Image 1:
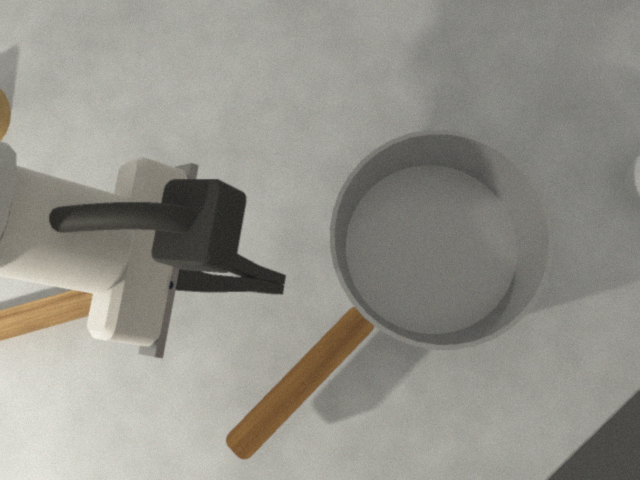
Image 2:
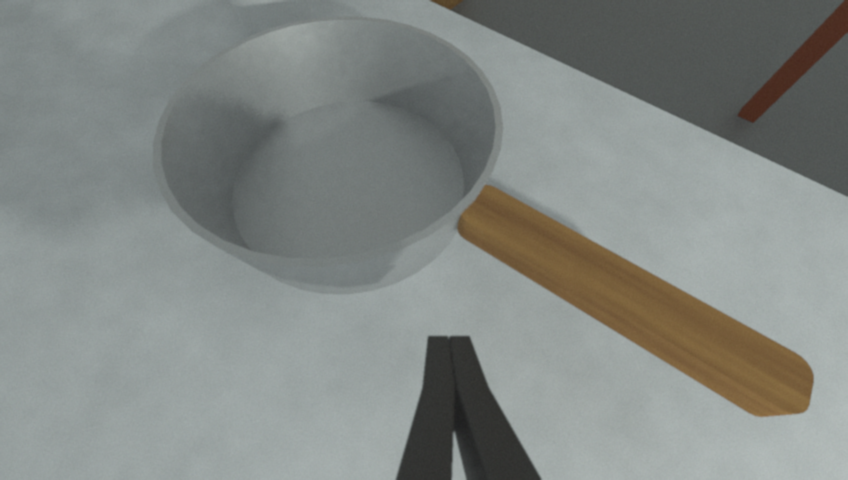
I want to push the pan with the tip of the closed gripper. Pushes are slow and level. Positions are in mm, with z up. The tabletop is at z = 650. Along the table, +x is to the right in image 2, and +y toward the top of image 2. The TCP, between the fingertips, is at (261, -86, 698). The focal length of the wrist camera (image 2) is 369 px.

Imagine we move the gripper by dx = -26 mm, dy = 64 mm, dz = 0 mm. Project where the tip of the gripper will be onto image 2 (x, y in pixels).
(381, 200)

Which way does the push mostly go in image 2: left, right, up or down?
up

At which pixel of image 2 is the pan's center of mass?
(357, 169)

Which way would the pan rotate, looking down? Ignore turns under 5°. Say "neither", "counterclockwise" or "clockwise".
neither

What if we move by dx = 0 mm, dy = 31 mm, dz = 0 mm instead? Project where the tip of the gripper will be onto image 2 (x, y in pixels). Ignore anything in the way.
(445, 272)

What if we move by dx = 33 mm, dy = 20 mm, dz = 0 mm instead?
(537, 301)

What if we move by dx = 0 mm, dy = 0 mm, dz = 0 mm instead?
(448, 356)

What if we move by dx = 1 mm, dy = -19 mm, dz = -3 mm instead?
(453, 419)

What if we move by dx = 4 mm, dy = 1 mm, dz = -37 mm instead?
(451, 373)

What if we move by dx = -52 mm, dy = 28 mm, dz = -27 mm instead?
(323, 303)
